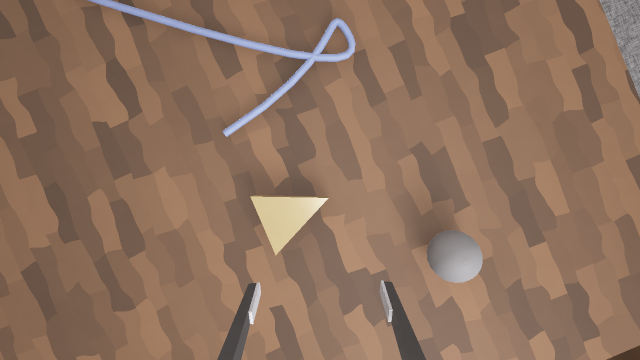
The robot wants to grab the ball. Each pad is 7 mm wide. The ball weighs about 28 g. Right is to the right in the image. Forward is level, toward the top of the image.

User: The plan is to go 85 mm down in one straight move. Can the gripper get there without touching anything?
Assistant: Yes.
